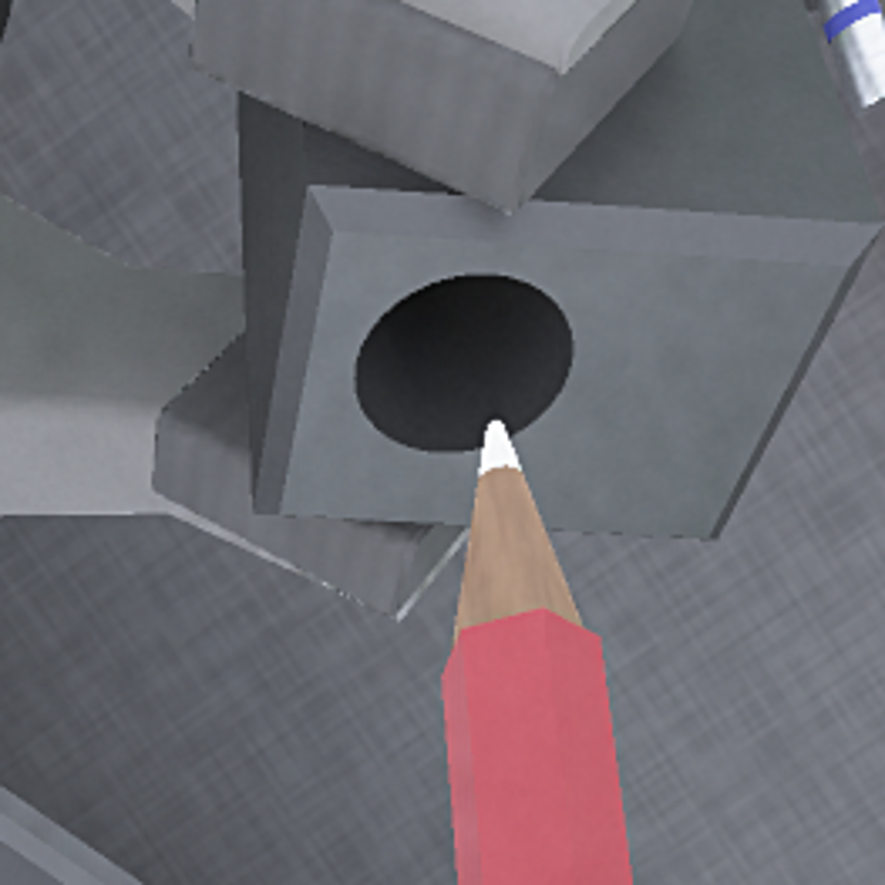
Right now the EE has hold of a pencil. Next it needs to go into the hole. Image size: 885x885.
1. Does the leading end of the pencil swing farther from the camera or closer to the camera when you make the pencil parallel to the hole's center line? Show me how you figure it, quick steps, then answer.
If it were straight, the pencil would be seen about 42° from end-on
It's seen about 47° from end-on
Its rear end leans 47 - 42 = 5° farther from the camera, so its leading end points closer to the camera
=> farther
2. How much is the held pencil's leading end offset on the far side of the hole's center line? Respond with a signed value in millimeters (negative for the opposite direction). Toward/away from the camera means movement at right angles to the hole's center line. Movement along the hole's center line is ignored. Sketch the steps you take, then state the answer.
Leading end at (495, 426), hole at (462, 368)
Gap along the axis ≈ 10.7 mm
Pushed straight in, it lands at (477, 311)
Its miss has a component of 52.6 px closer to the camera
Scale that way ≈ 12.45 px/mm
Offset = 52.6 / 12.45 = 4.2 mm
=> -4.2
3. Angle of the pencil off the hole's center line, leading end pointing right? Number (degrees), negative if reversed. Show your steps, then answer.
Leading end at (495, 426)
20 mm back along its center line: (523, 701)
If it were straight, that would be at (533, 681)
The difference has a component of 12.2 px left
At about 18.75 px/mm, that's 12.2 / 18.75 = 0.7 mm
Its rear end leans asin(0.7 / 20) = 2° that way, so its leading end points right
=> 2
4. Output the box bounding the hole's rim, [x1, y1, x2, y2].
[354, 274, 572, 452]
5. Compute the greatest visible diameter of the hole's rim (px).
224
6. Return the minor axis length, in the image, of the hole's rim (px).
171
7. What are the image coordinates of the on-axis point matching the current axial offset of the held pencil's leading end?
(478, 482)
